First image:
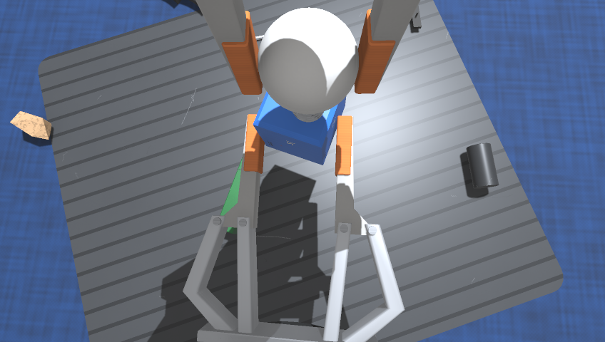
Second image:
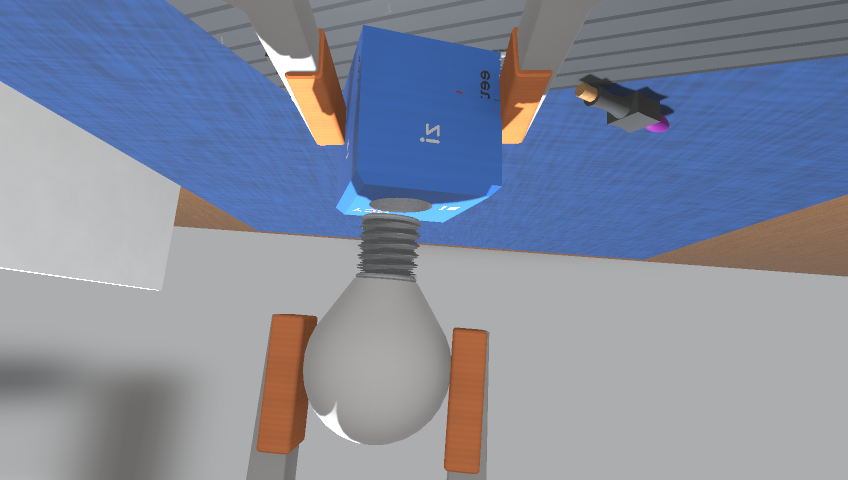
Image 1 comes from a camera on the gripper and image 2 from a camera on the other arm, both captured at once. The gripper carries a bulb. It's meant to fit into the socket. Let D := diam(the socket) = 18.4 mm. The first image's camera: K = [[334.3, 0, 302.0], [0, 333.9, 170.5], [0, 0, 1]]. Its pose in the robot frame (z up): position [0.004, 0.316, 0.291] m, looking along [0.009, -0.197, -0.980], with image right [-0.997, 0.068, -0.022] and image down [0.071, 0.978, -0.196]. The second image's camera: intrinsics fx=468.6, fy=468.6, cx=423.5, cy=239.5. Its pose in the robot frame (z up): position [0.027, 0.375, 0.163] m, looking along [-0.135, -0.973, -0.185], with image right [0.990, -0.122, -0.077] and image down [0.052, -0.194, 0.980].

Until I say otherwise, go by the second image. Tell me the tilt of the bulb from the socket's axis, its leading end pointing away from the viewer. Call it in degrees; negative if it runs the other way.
-2

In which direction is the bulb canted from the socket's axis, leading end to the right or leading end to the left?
Right

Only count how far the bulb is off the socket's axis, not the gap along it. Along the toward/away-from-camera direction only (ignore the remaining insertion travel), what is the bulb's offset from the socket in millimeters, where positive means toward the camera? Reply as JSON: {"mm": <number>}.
{"mm": 6.6}

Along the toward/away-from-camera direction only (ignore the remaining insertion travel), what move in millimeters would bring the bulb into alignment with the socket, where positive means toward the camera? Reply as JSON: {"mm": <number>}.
{"mm": -6.6}
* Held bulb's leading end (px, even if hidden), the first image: [308, 107]
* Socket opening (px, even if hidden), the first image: [305, 99]
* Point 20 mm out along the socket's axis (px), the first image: [302, 80]
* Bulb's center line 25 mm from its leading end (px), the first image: [308, 82]
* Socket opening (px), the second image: [400, 205]
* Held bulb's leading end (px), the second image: [391, 218]
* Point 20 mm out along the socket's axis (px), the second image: [398, 274]
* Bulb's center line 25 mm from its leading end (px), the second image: [383, 310]
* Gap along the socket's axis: 5.4 mm
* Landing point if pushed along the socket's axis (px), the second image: [392, 199]
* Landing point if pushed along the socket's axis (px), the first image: [308, 111]

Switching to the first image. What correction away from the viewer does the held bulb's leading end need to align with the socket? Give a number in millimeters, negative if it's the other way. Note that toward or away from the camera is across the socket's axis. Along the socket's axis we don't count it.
+7.0

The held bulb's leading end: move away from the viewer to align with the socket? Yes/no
Yes
